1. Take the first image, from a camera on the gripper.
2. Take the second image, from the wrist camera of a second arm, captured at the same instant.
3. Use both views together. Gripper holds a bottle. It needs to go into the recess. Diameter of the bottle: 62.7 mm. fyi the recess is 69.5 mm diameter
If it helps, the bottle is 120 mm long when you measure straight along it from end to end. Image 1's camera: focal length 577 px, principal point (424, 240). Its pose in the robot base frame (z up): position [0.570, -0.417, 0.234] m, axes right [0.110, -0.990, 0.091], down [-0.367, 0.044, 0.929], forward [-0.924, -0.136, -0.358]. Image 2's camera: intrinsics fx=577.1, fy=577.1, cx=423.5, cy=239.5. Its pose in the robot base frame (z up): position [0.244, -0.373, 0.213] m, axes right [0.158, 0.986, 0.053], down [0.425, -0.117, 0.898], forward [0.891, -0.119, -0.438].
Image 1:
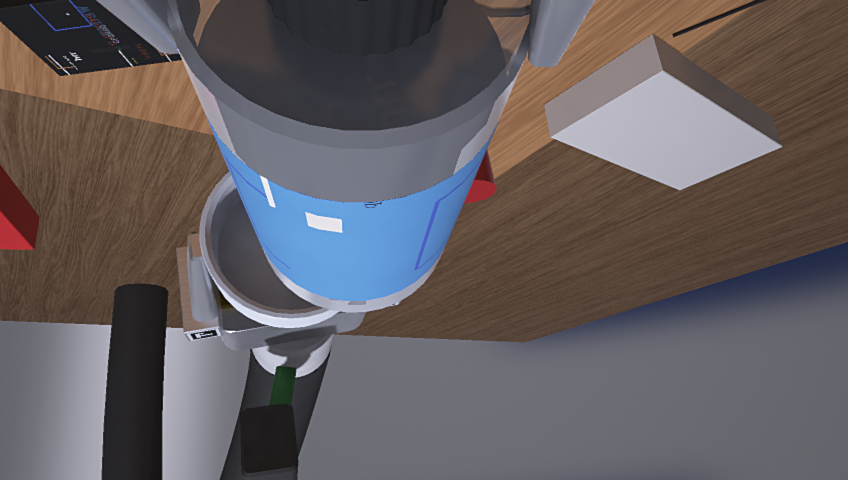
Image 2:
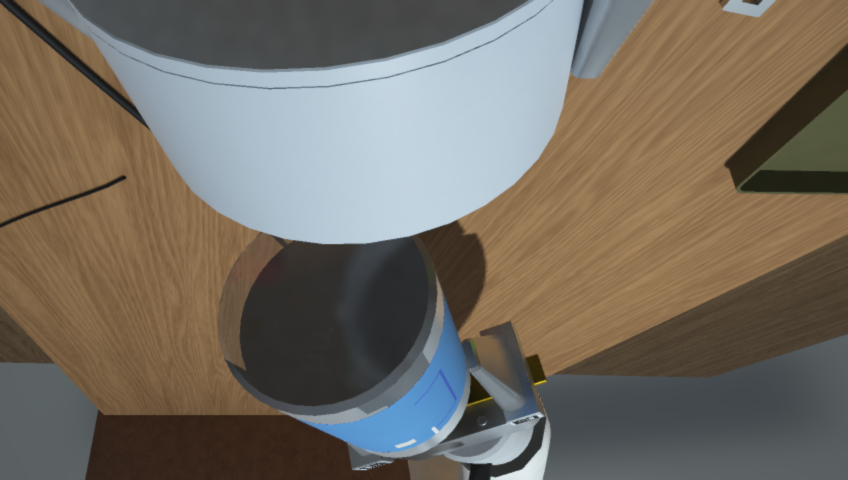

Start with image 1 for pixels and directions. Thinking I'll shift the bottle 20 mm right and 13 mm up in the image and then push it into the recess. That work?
No. That move goes the wrong way. Swing the bottle's back end 6.8 degrees right and 6.1 degrees down in the image, pivoting on its leading end. Shift the bottle 20 mm left and 13 mm up in the image. Then guide it straight in.
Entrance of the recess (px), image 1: (293, 230)
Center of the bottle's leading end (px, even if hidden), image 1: (355, 224)
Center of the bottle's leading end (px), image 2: (322, 296)
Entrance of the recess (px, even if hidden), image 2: (362, 78)
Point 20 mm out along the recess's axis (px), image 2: (375, 147)
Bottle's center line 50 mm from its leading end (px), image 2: (367, 346)
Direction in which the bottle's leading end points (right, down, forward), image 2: [-0.16, -0.44, -0.89]
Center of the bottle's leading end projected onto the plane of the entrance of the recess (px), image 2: (256, 140)
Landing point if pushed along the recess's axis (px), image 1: (338, 262)
